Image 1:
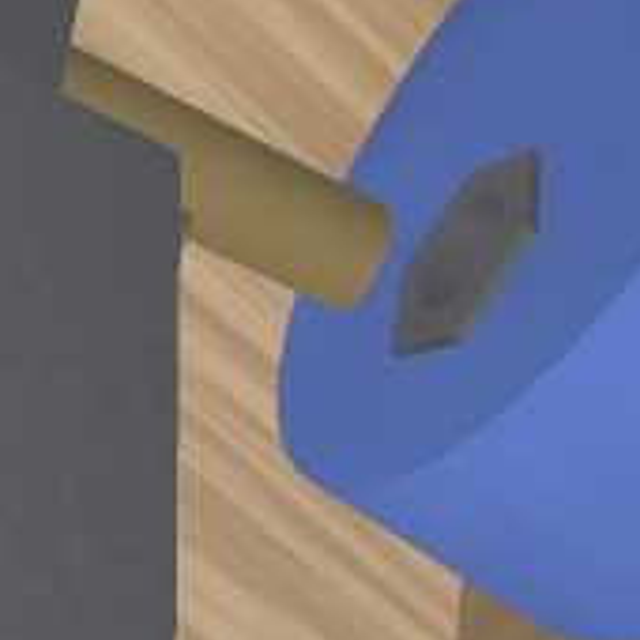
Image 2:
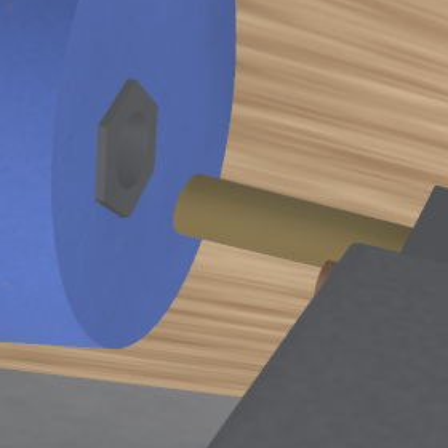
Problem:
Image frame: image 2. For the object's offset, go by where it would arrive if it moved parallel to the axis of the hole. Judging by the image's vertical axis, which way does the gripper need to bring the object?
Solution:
Up
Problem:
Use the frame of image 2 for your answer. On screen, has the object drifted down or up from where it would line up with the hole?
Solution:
Down
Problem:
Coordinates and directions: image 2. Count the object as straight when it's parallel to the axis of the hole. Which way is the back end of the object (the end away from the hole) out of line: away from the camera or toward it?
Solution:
Toward it
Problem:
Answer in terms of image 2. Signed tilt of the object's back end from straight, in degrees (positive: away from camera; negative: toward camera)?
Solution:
-7.5°
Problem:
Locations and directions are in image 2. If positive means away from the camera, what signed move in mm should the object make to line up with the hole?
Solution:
+6.5 mm
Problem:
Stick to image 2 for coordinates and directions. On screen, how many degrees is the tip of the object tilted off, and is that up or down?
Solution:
7.6°, up
